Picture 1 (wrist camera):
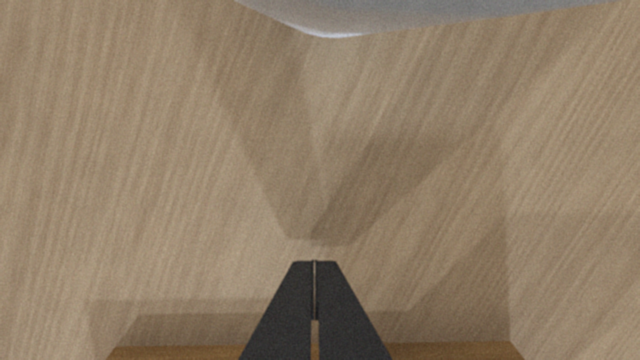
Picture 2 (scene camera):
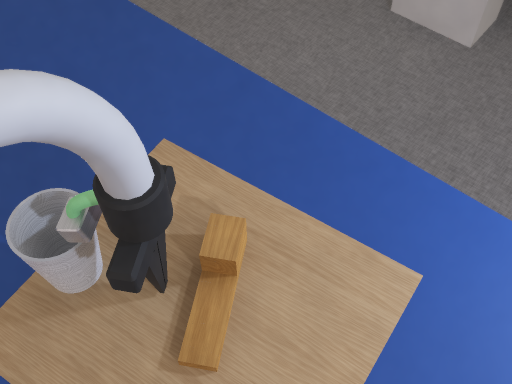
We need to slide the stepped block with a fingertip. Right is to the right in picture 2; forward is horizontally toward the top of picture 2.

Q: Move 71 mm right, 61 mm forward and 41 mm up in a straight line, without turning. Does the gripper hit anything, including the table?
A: Yes
